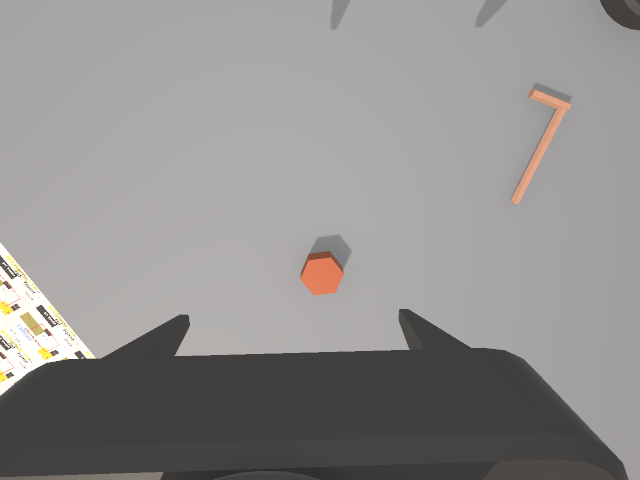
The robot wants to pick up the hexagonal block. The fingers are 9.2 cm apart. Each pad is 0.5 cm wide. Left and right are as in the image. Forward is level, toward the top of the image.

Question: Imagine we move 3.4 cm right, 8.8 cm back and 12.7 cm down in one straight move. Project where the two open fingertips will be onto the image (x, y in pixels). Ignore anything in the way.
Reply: (289, 334) and (395, 331)

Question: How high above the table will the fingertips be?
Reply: 2.7 cm

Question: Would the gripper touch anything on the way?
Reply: No.
